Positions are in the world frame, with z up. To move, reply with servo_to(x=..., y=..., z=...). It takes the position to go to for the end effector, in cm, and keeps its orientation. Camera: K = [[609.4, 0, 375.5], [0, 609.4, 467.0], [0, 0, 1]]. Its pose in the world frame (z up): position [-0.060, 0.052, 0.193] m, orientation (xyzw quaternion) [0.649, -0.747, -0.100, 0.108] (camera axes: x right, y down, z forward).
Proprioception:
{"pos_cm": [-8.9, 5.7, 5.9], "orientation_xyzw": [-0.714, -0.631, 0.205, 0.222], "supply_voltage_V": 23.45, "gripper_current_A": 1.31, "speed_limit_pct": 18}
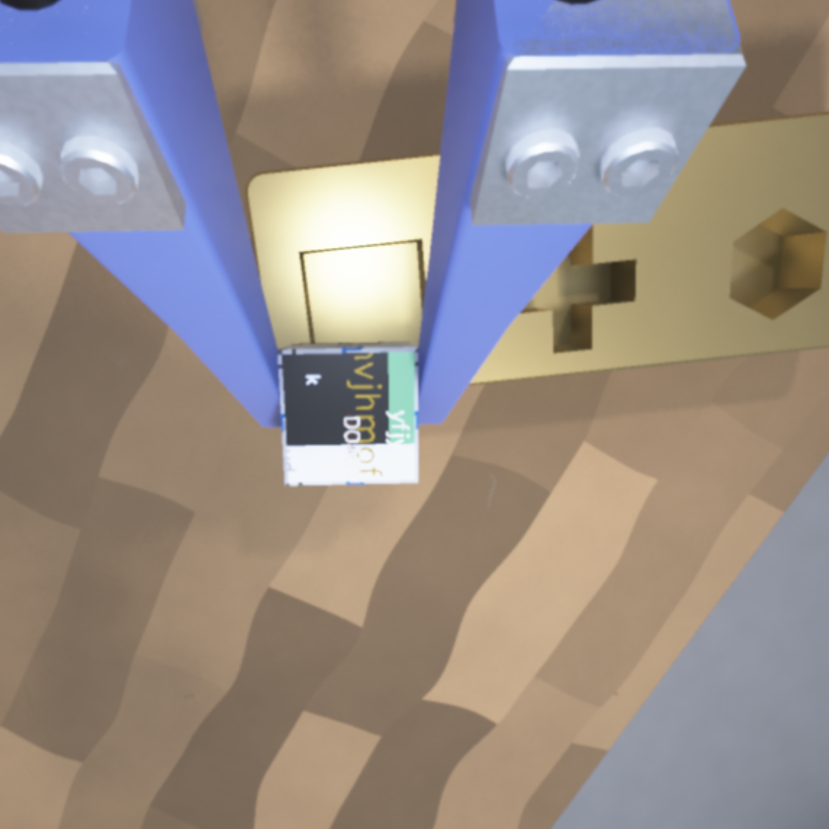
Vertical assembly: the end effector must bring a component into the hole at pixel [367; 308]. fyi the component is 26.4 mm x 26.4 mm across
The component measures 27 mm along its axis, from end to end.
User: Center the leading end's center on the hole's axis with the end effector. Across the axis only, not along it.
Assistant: servo_to(x=-6.9, y=5.1, z=5.9)

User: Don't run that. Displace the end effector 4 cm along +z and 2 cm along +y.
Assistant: servo_to(x=-8.9, y=7.7, z=9.9)
